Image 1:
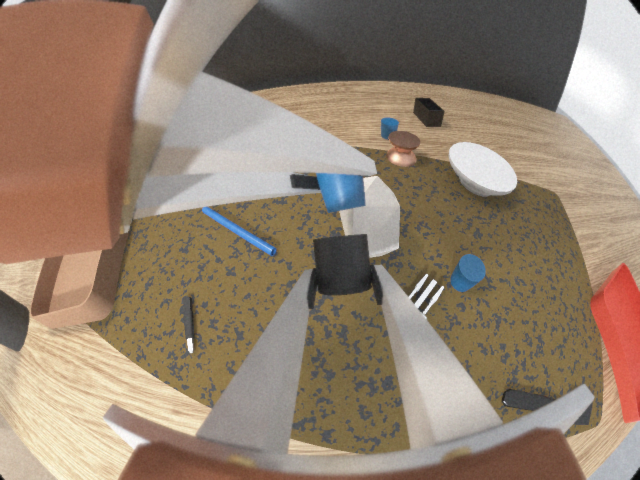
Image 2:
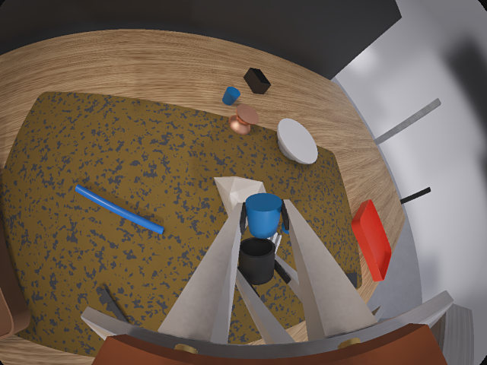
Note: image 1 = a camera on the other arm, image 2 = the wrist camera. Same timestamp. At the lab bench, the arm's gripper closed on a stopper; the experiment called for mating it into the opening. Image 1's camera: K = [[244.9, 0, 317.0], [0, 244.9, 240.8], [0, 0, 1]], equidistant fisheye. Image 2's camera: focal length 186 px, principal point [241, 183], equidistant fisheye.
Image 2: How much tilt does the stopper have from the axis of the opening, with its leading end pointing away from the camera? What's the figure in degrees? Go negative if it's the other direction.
+9
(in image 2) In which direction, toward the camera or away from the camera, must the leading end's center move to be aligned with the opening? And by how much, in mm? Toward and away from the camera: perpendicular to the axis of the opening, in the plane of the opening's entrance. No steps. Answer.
Toward, 2.2 mm
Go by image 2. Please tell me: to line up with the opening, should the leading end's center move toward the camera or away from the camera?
Toward
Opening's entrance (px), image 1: [340, 236]
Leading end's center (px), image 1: [346, 209]
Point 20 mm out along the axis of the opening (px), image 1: [335, 197]
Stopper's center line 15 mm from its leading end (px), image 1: [340, 180]
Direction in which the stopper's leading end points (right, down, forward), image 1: [0.20, 0.97, 0.11]
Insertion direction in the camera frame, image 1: [0.10, 0.99, -0.02]
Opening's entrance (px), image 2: [256, 246]
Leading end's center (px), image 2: [263, 229]
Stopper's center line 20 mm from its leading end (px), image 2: [263, 205]
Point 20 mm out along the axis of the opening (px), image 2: [256, 222]
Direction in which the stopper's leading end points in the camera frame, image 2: [0.04, 0.91, 0.42]
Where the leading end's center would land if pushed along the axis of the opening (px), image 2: [262, 245]
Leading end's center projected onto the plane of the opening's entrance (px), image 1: [349, 235]
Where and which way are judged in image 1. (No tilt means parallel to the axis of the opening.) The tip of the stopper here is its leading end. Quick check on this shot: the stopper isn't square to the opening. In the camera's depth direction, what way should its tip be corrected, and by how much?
Toward the camera, 8°
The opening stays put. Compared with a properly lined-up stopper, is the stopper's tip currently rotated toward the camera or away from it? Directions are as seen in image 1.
The tip is rotated 8° away from the camera.
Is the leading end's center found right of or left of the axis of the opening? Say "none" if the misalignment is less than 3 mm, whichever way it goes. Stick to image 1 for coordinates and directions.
Right
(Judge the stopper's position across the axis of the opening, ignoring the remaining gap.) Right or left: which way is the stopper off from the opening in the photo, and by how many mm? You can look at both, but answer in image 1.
Right, 4.9 mm
